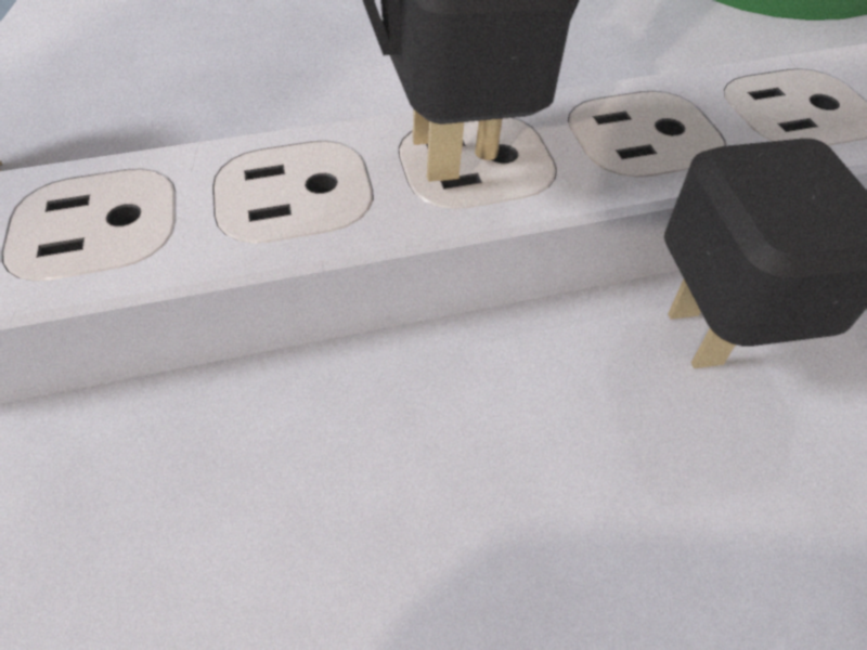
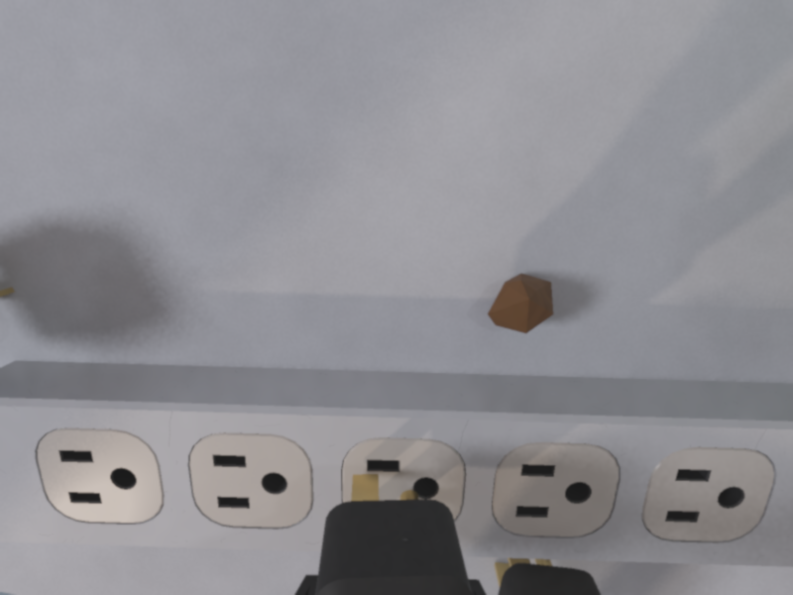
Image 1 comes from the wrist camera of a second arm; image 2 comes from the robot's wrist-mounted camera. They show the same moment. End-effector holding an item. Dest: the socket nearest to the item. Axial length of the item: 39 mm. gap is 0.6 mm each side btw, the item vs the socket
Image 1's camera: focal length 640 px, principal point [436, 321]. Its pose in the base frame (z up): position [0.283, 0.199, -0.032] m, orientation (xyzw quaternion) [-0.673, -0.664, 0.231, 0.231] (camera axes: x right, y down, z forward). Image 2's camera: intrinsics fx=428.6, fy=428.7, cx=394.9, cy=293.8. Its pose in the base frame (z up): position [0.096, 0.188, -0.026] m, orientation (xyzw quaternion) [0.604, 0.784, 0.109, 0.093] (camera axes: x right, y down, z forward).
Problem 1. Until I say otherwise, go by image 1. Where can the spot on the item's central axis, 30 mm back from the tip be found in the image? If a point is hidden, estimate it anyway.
[472, 10]

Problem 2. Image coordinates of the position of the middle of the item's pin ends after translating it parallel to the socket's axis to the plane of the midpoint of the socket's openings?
[458, 165]

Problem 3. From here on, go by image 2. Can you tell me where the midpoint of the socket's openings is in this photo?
[403, 487]

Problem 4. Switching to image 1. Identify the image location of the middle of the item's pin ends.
[458, 158]

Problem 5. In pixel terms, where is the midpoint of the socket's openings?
[476, 158]

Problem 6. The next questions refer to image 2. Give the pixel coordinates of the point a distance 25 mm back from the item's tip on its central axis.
[390, 587]

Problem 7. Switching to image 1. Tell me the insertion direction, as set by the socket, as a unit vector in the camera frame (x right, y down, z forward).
[0.00, 0.62, 0.79]

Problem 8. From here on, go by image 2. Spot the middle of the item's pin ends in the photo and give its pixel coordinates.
[385, 497]

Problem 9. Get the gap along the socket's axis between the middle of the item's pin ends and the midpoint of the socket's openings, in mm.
1.9 mm

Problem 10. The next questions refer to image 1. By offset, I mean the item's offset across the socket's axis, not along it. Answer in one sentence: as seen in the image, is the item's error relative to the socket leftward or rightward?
Its error is leftward.

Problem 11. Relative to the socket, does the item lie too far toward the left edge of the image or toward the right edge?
It lies too far toward the left edge.

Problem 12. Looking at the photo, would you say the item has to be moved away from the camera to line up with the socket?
Yes

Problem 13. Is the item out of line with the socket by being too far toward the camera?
Yes

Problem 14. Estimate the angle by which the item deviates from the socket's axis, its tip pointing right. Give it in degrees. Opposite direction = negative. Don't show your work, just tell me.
-3

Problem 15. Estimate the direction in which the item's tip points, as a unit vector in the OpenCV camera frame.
[-0.05, 0.65, 0.76]

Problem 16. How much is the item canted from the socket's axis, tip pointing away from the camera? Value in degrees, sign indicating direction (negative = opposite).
-3

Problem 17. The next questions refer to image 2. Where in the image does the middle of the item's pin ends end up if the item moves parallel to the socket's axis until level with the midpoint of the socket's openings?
[386, 491]

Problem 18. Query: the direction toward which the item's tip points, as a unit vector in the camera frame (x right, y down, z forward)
[-0.05, -0.25, 0.97]

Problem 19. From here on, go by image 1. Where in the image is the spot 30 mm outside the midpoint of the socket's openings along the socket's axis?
[483, 18]

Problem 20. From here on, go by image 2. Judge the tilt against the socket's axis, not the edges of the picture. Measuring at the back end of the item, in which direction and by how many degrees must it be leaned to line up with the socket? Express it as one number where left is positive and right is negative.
+4°
